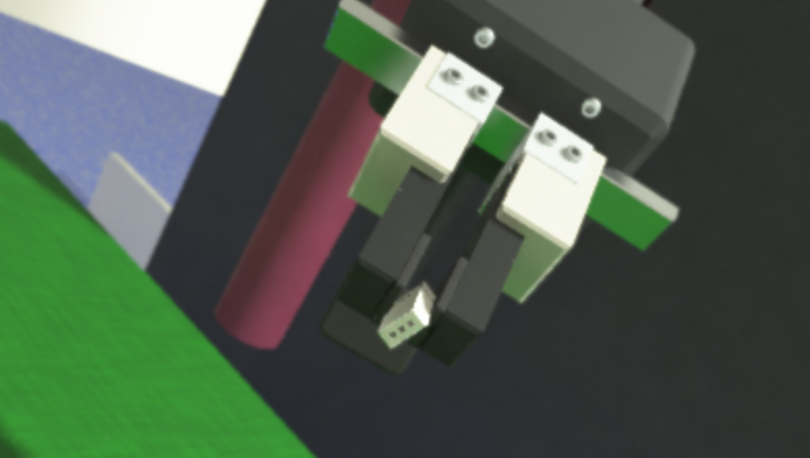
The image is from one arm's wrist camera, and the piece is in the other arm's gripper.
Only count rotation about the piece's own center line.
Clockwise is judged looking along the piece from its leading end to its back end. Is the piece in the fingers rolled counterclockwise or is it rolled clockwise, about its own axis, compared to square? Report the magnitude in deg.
Clockwise, 23 deg
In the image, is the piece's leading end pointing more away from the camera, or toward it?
Toward
